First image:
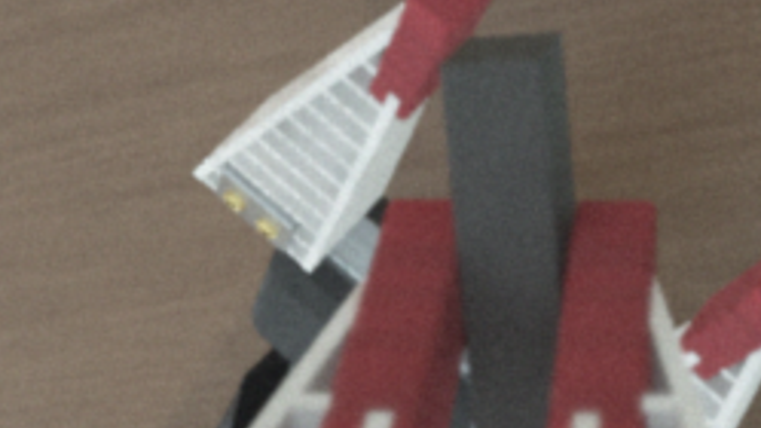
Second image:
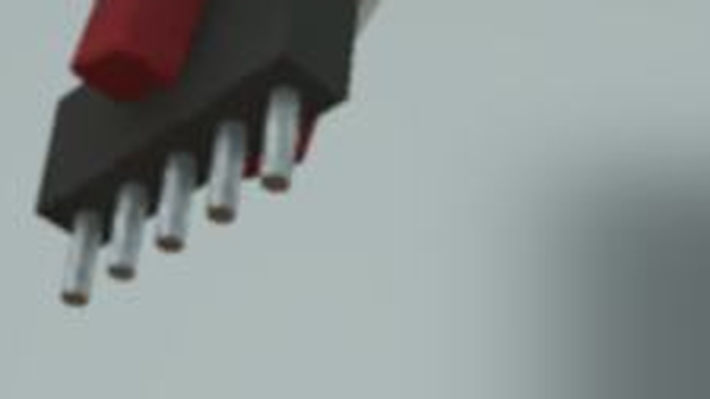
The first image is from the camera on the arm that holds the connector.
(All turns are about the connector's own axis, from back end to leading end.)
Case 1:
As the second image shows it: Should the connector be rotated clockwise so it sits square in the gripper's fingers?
No
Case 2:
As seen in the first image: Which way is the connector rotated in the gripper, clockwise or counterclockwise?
Counterclockwise
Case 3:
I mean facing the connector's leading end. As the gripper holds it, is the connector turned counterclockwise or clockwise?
Clockwise
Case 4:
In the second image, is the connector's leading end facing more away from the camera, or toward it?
Toward
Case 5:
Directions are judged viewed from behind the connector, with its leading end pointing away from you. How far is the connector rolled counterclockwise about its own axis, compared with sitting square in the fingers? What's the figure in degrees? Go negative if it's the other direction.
4.6
